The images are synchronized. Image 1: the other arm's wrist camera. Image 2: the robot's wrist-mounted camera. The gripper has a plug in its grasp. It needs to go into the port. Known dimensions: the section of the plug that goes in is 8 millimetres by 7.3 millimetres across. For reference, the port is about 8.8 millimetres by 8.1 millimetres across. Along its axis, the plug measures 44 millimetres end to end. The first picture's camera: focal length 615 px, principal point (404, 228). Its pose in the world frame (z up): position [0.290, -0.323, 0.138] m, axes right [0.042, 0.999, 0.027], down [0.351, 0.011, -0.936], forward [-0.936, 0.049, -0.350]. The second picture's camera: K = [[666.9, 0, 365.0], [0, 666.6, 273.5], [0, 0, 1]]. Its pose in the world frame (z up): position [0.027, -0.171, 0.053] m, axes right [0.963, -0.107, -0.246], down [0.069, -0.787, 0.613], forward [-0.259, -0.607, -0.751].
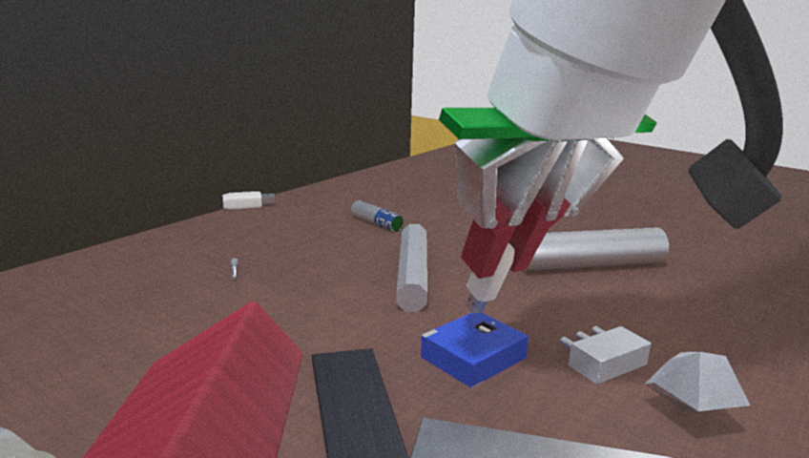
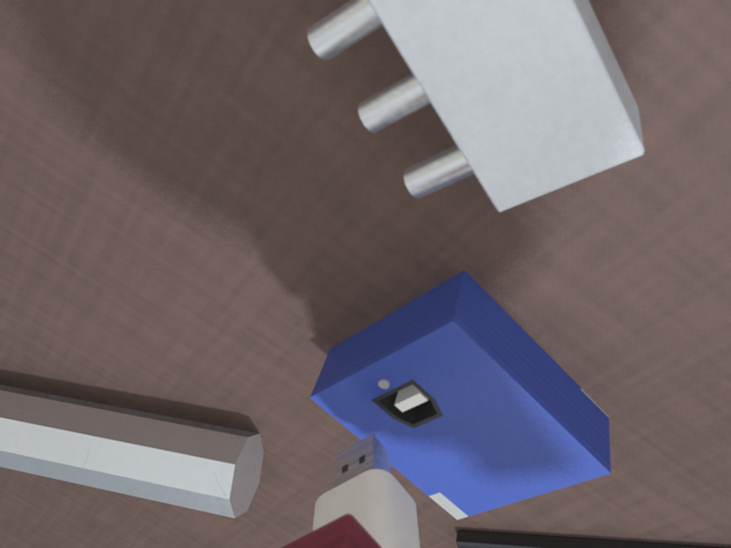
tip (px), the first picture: (473, 308)
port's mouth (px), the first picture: (484, 327)
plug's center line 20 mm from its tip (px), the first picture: (485, 280)
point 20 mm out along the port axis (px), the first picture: (487, 293)
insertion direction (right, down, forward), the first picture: [-0.03, 0.94, 0.35]
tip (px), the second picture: (365, 455)
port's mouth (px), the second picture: (410, 406)
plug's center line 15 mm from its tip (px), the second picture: (365, 518)
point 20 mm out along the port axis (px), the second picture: (385, 502)
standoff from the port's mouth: 8 mm
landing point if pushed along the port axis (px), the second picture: (375, 421)
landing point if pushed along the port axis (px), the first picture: (472, 321)
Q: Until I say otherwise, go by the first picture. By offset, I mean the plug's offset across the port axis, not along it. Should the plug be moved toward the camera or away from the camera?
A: toward the camera
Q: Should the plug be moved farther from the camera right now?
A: No
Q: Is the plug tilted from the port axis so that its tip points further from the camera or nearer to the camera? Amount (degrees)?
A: further, 13°
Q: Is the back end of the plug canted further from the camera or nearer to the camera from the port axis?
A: nearer
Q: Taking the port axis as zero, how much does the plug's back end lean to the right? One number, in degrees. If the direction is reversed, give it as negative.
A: 16
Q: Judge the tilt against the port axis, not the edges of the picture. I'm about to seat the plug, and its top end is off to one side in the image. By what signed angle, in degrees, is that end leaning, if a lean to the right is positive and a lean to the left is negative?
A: 16°
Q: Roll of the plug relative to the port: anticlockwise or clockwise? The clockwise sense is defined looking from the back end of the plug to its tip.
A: clockwise
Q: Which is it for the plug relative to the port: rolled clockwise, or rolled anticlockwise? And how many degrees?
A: clockwise, 10°
